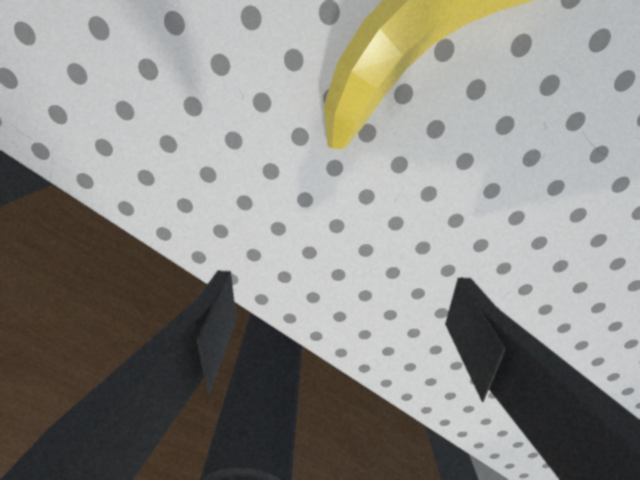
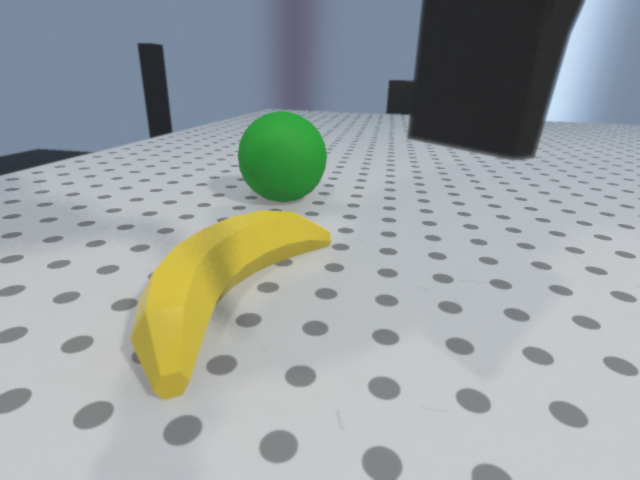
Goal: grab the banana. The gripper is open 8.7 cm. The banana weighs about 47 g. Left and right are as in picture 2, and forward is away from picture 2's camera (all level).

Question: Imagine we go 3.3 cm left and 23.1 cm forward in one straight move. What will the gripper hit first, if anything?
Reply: Nothing
